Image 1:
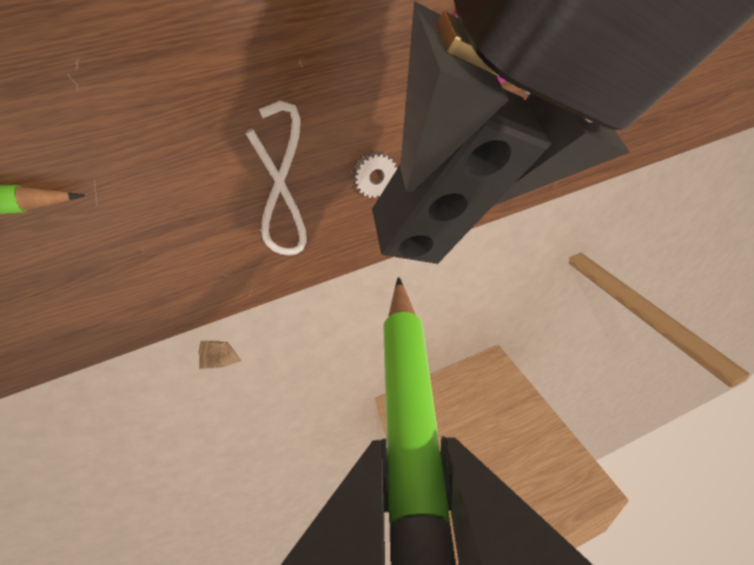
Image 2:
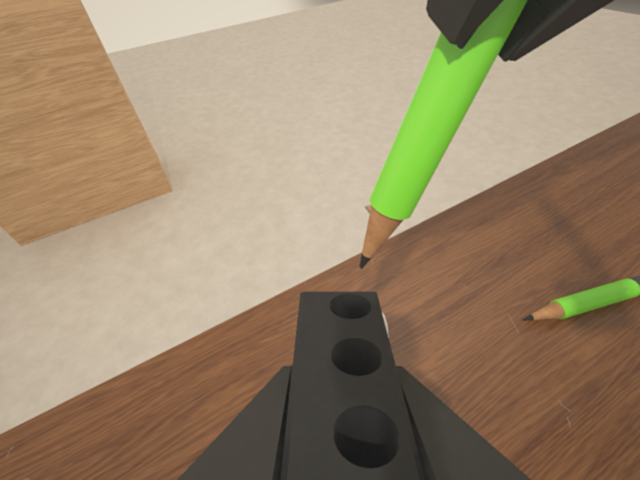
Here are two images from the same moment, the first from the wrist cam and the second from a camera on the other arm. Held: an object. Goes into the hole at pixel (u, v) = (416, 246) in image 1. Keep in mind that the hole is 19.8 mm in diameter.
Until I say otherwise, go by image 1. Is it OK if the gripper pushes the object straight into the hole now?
No. Swing the object's tail end 4 degrees right and 20 degrees away from the camera, pivoting on its leading end. Move the object 13.5 mm right and 8.0 mm toward the camera. Then guide it straight in.
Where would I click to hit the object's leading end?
(398, 278)
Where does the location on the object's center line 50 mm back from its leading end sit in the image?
(404, 346)
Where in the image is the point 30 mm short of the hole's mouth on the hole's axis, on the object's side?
(428, 292)
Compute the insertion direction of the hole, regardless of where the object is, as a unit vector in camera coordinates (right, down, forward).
[-0.16, -0.83, 0.53]
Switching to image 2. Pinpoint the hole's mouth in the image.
(350, 305)
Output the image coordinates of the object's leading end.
(361, 267)
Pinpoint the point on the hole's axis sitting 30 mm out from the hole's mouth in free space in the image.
(352, 248)
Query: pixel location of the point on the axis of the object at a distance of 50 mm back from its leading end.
(402, 180)
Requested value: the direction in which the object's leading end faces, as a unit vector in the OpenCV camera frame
[-0.27, 0.75, 0.61]
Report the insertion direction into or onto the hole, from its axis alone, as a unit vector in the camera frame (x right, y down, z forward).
[0.00, 0.91, 0.42]
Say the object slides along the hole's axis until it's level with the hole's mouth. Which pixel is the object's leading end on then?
(359, 288)
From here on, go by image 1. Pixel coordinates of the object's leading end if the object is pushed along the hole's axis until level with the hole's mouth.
(394, 260)
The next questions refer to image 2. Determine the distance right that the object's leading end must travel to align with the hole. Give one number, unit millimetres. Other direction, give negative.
-4.2
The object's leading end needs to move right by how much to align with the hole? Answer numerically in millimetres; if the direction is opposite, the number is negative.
-4.2
